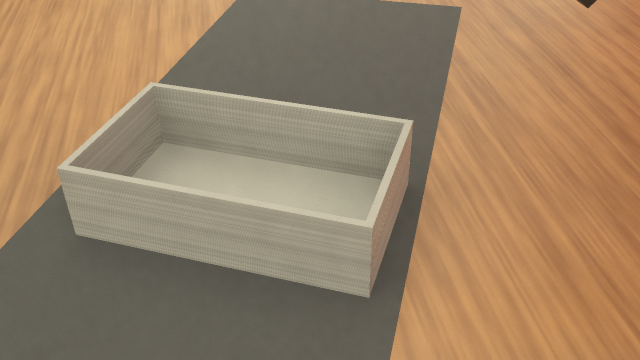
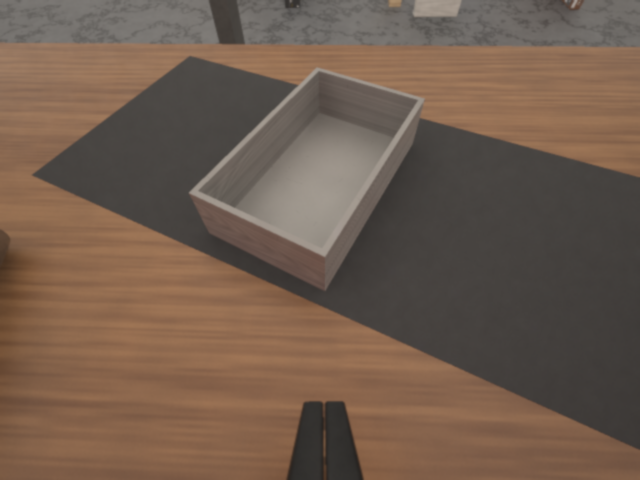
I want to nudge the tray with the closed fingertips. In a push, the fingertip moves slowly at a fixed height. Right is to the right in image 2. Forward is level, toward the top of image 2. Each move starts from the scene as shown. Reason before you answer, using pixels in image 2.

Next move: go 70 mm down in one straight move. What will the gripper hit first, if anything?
Path of the gripper's tip: (324, 423) to (324, 438)
Height above the table: 106 mm to 37 mm
Nothing is in the way.
Answer: Nothing

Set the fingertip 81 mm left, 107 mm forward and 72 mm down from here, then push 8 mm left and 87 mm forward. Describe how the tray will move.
Center of mass: (320, 170)
Path: (189, 233) to (205, 138)
Looking along the push, its line passes 85 mm left of the center of mass.
Pushing on the left turns it clockwise.
Answer: It slides, and turns clockwise by about 30° (seen from above).

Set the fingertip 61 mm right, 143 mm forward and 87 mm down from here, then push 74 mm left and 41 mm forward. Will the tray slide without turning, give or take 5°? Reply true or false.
Center of mass: (320, 170)
Path: (410, 201) to (305, 161)
Looking along the push, its line passes 1 mm left of the center of mass.
That leaves almost no lever to turn it.
Answer: true

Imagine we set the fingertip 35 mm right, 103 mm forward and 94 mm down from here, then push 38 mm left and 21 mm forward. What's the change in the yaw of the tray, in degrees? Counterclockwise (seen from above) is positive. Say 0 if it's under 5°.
Center of mass: (320, 170)
Path: (376, 256) to (318, 230)
Looking along the push, its line passes 49 mm left of the center of mass.
Pushing on the left turns it clockwise.
Answer: -13

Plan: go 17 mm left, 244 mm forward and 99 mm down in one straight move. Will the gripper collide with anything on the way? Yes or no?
Path of the gripper's tip: (324, 423) to (303, 125)
Height above the table: 106 mm to 8 mm
After 249 mm, a finger hits the tray at (266, 123).
Answer: Yes

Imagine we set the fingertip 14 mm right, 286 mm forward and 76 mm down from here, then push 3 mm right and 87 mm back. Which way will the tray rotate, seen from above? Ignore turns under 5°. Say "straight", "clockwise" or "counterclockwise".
Center of mass: (320, 170)
Path: (337, 74) to (345, 137)
Looking along the push, its line passes 20 mm left of the center of mass.
Pushing on the left turns it clockwise.
Answer: clockwise
